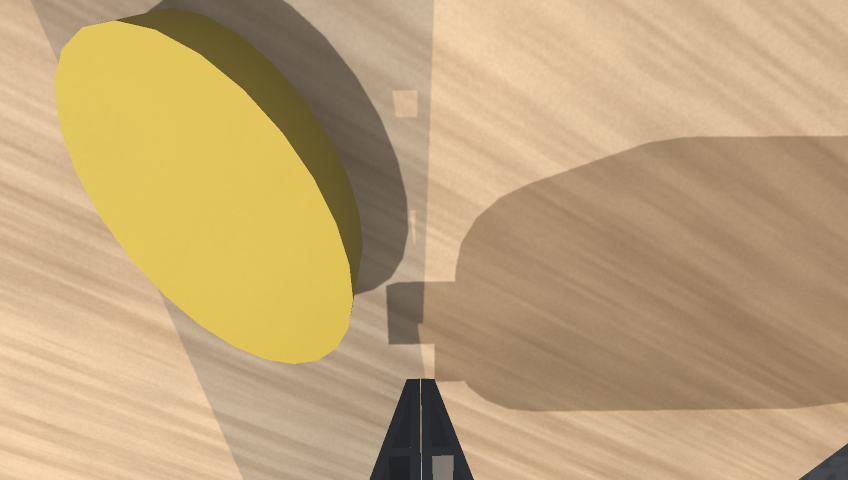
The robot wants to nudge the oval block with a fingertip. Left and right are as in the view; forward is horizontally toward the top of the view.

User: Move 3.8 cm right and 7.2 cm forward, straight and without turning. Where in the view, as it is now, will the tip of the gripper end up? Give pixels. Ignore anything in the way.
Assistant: (655, 68)

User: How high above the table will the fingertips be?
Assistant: 1.3 cm

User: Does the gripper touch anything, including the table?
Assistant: No.

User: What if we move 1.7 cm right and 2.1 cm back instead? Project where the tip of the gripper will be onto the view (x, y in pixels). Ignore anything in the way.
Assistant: (493, 465)

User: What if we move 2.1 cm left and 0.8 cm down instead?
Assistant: (333, 378)
